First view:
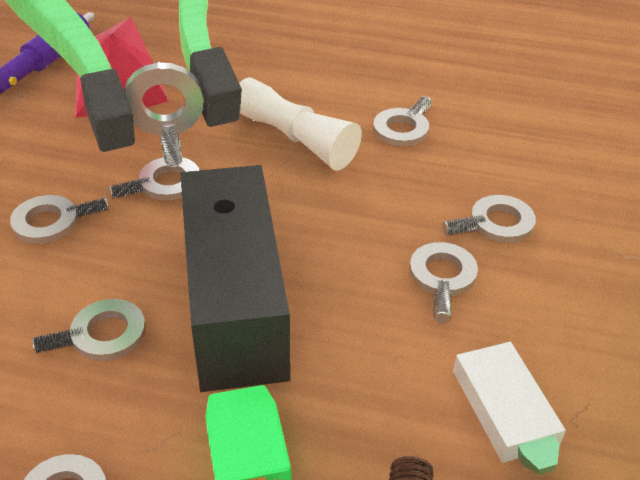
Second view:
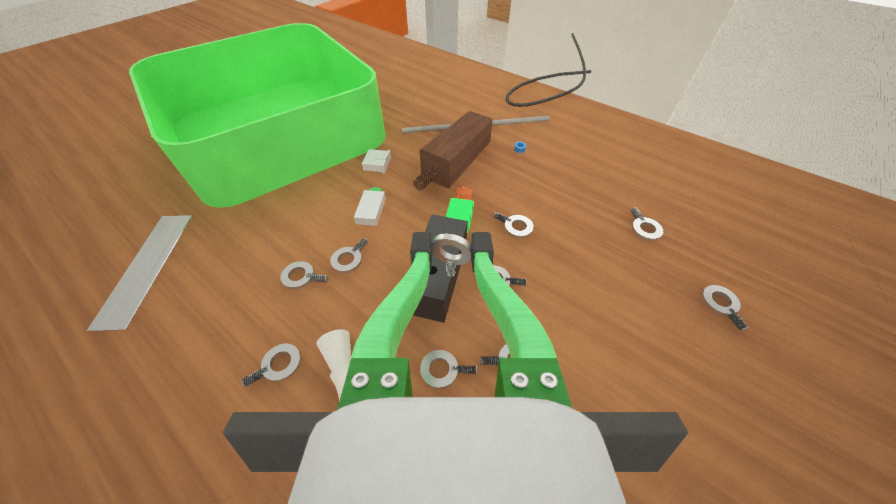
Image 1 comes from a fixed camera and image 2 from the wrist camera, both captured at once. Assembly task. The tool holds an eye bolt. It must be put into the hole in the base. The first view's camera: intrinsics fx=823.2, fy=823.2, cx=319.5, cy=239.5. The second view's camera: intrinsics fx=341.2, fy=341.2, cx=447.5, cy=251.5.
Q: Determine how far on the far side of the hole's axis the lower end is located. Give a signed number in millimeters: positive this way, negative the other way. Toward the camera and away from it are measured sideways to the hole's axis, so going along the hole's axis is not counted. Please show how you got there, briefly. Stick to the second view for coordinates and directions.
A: The second view: lower end at (450, 272), hole at (432, 270)
The first view: lower end at (173, 162), hole at (224, 206)
Let g be the gap along the axis, d the offset away from the second view's camera, and s the offset to the right in the second view
s ≈ 10.0 mm
In the second view it looks -2.1 mm out along the axis: 0.57 g + 0.82 d - 0.04 s = -2.1
In the first view it looks 13.2 mm out along the axis: 0.76 g - 0.62 d - 0.2 s = 13.2
Solving: g = 11.7 mm, d = -10.2 mm
Answer: -10.2
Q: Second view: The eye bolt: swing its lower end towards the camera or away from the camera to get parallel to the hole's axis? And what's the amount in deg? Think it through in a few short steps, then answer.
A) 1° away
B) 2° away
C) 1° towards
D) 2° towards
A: Lower end at (450, 272)
30 mm back along its center line: (452, 237)
If it were straight, that would be at (451, 235)
The difference has a component of 1.3 px towards the camera
At about 1.67 px/mm, that's 1.3 / 1.67 = 0.8 mm
Its back end leans asin(0.8 / 30) = 2° that way, so its lower end points away from the camera
Answer: D
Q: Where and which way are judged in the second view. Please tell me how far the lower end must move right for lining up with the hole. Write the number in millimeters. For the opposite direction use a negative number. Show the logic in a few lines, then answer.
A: Lower end at (450, 272), hole at (432, 270)
Gap along the axis ≈ 11.7 mm
Pushed straight in, it lands at (450, 284)
Its miss has a component of 17.9 px right
Scale that way ≈ 1.78 px/mm
Offset = 17.9 / 1.78 = 10.1 mm
Answer: -10.1
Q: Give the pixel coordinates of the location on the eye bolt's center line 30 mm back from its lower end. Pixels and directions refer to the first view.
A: (158, 65)
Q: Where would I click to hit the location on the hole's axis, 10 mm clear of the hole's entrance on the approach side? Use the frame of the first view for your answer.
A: (222, 178)
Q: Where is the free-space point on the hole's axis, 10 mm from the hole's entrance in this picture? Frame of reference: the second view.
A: (431, 259)
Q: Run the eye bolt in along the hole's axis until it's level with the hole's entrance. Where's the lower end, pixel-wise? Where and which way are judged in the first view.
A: (177, 194)
